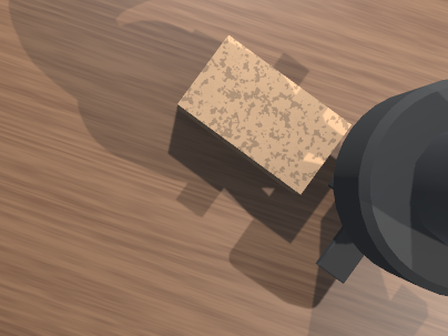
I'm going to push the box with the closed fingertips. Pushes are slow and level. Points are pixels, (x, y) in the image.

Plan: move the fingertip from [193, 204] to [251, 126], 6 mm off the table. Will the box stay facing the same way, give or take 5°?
Yes.
